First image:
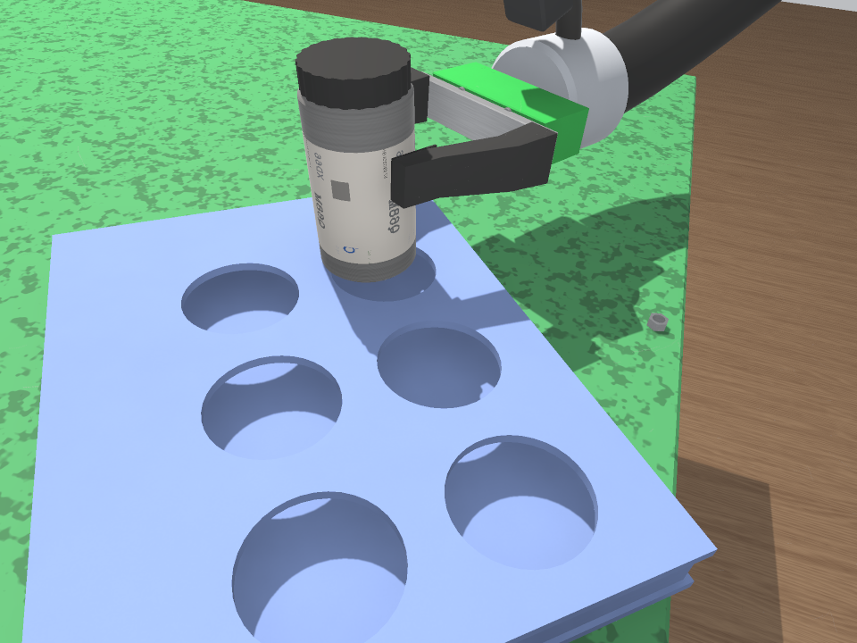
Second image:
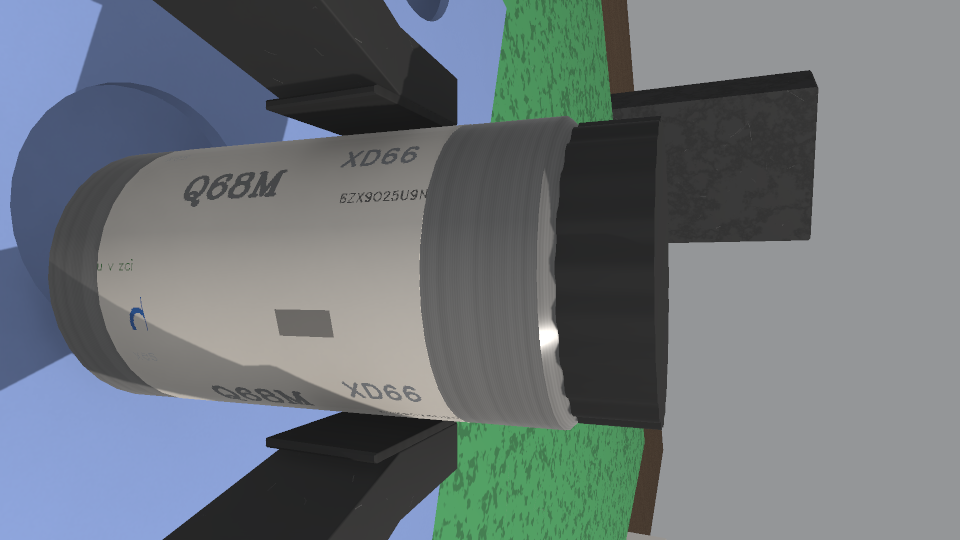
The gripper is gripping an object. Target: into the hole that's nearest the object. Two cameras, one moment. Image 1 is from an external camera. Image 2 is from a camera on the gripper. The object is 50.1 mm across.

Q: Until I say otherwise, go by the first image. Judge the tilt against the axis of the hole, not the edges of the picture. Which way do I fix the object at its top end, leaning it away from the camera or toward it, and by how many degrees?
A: Away from the camera, 3°
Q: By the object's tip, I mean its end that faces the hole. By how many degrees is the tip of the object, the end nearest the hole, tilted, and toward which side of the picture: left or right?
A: 3° to the right
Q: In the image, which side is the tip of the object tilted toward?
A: Right
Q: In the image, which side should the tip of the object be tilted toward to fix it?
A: Left
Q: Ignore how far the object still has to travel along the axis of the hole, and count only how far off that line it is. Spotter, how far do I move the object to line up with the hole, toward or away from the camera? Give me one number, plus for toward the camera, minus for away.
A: +9.8 mm
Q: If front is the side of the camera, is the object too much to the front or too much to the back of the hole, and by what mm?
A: Too much to the back, 9.8 mm.
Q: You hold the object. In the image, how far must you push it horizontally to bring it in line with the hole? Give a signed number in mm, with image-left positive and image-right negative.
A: -7.8 mm
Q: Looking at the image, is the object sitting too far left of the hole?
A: Yes
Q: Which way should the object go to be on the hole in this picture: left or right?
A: right
